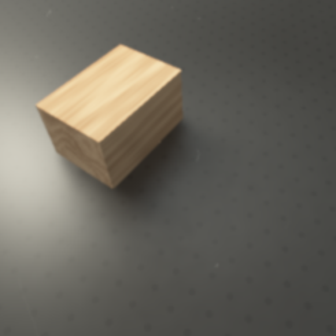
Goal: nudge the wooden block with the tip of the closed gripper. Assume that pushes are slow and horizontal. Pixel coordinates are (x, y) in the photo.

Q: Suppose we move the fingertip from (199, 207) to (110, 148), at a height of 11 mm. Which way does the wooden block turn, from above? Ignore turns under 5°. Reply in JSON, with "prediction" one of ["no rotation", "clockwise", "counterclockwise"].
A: {"prediction": "clockwise"}
